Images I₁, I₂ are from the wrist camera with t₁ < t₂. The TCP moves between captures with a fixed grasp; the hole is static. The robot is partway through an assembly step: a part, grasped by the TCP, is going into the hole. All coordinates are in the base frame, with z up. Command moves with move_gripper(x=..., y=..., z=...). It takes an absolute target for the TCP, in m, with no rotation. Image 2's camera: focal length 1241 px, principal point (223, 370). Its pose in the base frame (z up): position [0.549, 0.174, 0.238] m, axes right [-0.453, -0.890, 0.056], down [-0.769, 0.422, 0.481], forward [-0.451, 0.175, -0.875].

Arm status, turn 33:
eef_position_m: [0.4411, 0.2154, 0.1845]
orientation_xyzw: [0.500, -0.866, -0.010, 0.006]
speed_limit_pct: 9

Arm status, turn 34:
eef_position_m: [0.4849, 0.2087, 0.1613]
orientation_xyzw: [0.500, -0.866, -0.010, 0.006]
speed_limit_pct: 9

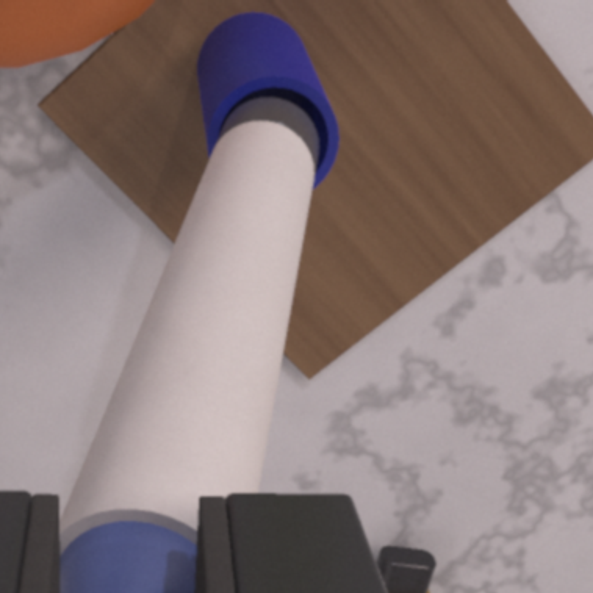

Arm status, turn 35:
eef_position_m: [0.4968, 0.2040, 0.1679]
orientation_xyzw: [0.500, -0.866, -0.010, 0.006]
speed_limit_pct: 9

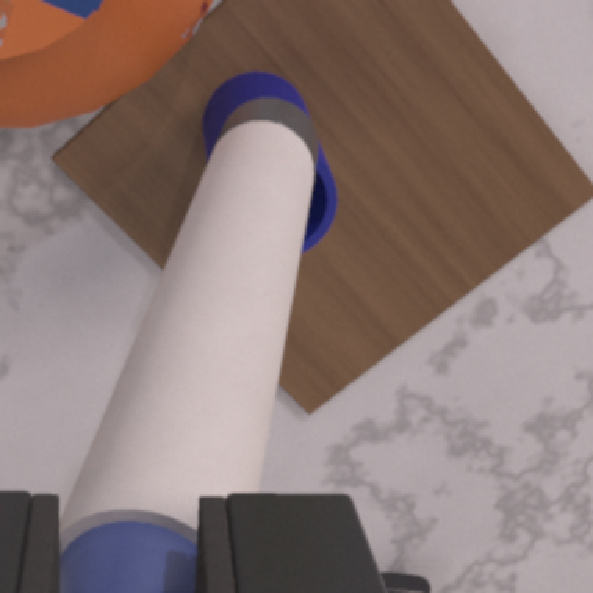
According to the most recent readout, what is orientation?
[0.500, -0.866, -0.010, 0.006]

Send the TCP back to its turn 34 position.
move_gripper(x=0.4849, y=0.2087, z=0.1613)
